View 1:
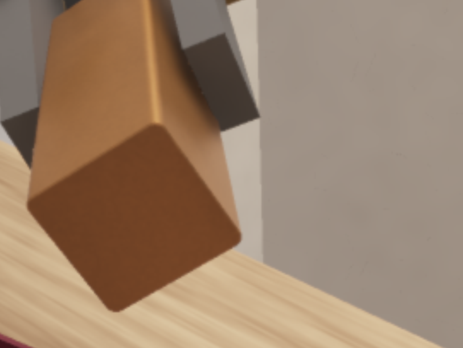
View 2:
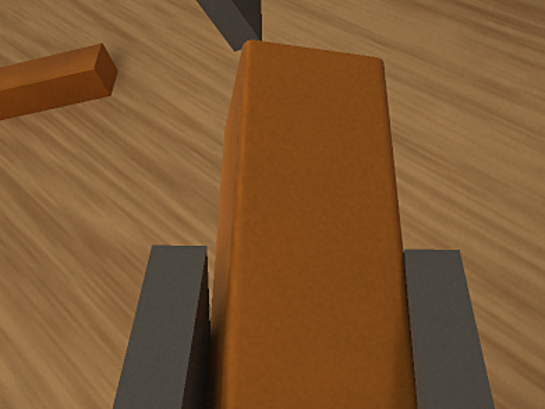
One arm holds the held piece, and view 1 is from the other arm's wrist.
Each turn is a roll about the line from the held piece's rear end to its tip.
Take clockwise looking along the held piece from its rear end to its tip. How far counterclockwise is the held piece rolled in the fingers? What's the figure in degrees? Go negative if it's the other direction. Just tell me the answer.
-11
